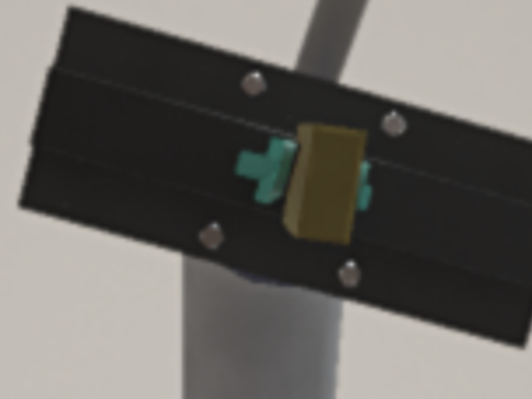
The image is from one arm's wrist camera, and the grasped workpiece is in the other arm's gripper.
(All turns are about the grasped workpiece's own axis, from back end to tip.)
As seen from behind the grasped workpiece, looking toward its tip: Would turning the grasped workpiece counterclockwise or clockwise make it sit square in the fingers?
counterclockwise
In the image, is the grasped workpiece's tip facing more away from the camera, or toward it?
toward
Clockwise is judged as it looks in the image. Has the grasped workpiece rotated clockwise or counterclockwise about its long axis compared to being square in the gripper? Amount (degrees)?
counterclockwise, 7°
